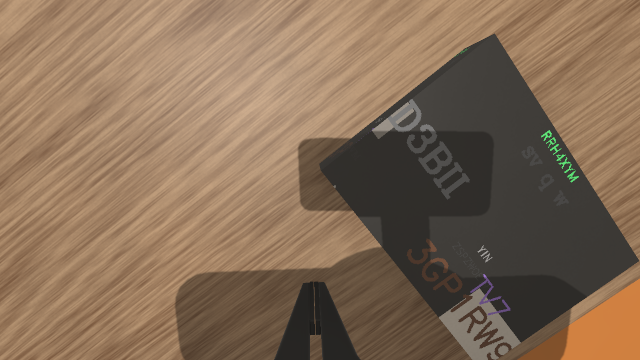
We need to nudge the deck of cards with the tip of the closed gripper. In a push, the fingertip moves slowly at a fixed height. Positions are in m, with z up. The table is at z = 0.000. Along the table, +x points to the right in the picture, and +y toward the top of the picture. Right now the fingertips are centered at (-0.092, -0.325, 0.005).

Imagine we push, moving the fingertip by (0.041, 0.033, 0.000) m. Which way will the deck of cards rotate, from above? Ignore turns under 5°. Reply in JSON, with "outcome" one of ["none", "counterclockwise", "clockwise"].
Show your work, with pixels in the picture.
The push goes from (313, 287) to (429, 198).
In the picture, it goes mostly right.
The center of mass is at (472, 210). Projected to the push's height, it's at (466, 207).
The push's line passes above the center of mass.
Pushing right, above the center of mass, turns it clockwise.
Answer: {"outcome": "clockwise"}

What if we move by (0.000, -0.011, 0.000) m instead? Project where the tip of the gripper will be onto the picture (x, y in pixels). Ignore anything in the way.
(314, 315)

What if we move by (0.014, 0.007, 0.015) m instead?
(358, 290)
